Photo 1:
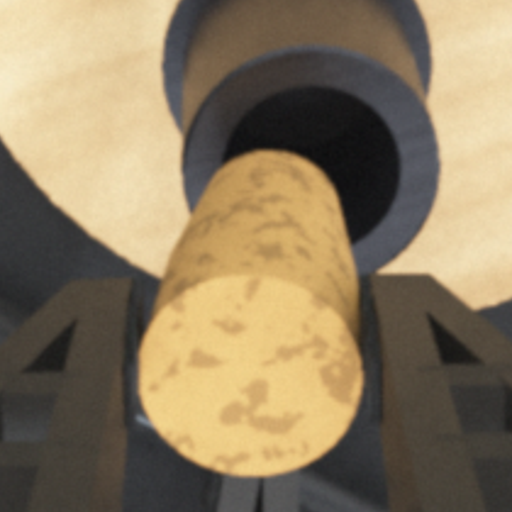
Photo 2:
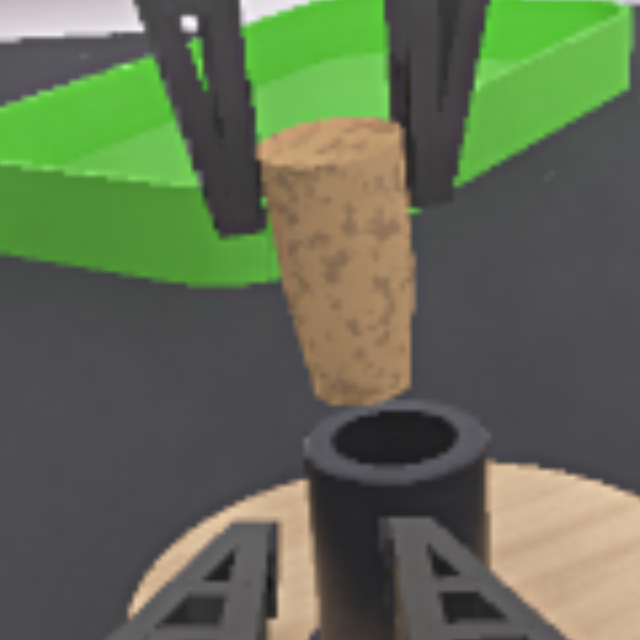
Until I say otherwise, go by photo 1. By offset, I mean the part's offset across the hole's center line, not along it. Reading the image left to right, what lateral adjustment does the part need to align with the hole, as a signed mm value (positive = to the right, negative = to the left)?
+3.6 mm

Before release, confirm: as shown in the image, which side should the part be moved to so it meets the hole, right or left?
Right

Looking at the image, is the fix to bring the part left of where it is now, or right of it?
The fix is to bring it right.

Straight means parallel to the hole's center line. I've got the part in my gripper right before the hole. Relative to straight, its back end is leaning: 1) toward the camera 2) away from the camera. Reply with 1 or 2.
2

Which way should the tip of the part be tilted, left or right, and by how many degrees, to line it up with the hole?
Left, 4.7 degrees
